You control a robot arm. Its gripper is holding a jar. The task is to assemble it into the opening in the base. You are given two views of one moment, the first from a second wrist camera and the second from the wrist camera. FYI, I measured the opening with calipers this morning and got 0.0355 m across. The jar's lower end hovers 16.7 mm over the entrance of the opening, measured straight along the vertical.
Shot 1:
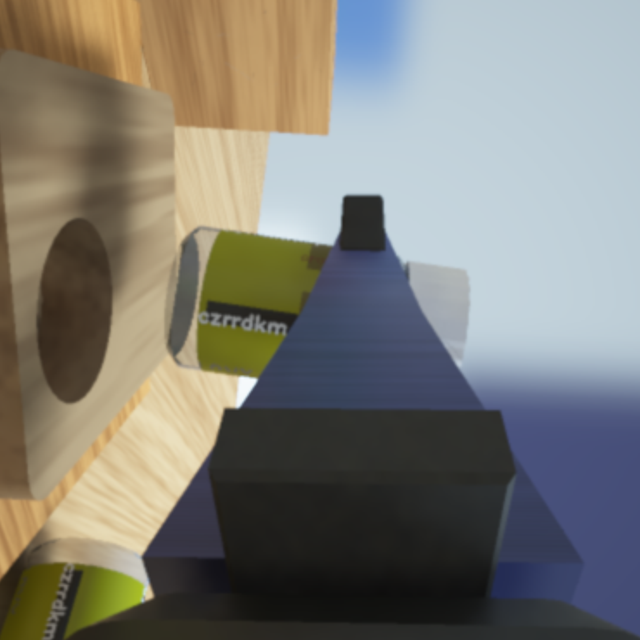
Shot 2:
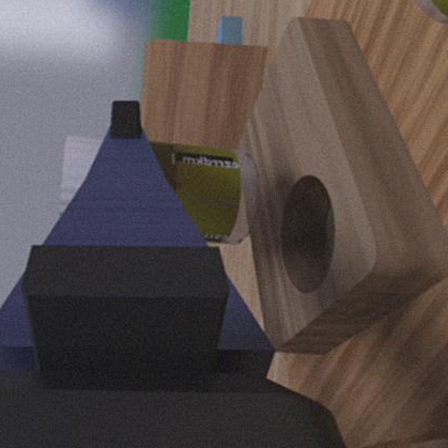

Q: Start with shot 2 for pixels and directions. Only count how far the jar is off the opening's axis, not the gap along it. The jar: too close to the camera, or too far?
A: Too far
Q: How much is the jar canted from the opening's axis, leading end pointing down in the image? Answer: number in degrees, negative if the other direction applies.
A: +1
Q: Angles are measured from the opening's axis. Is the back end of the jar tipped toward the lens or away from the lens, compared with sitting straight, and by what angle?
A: Toward the lens, 5°
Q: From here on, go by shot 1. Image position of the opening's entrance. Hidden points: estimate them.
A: x=79, y=311
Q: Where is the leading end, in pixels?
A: x=183, y=295
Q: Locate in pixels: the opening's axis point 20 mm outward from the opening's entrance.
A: x=184, y=317
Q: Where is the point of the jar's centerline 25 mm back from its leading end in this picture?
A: x=300, y=313
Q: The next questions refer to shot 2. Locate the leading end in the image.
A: x=242, y=198
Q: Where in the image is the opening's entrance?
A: x=304, y=233
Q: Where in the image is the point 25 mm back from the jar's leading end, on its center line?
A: x=166, y=191
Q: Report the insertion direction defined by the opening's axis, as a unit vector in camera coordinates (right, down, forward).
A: [1.00, 0.07, 0.01]
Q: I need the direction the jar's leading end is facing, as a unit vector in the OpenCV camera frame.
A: [0.99, 0.09, 0.10]
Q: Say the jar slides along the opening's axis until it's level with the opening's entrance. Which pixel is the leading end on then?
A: x=294, y=201
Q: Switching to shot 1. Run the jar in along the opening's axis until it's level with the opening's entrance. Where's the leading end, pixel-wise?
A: x=103, y=290
